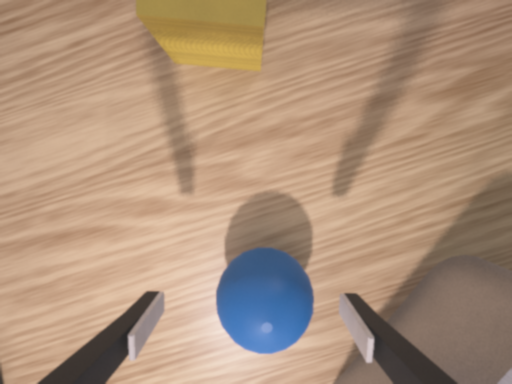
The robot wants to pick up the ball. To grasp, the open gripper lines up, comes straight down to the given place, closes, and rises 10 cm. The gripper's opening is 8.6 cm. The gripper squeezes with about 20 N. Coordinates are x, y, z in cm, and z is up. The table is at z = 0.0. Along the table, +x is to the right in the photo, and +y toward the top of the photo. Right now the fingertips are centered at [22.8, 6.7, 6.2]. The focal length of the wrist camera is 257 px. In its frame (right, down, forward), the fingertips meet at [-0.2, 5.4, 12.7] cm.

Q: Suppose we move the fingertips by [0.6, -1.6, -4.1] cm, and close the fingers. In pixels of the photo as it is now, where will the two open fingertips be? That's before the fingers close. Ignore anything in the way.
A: [196, 289] and [326, 291]

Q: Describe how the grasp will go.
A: It's held firmly, and lifts cleanly.

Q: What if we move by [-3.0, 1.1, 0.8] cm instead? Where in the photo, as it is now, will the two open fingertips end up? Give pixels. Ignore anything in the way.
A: [91, 288] and [280, 291]

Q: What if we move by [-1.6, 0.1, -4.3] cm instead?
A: [162, 265] and [292, 266]

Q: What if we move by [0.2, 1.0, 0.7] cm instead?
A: [162, 289] and [348, 291]
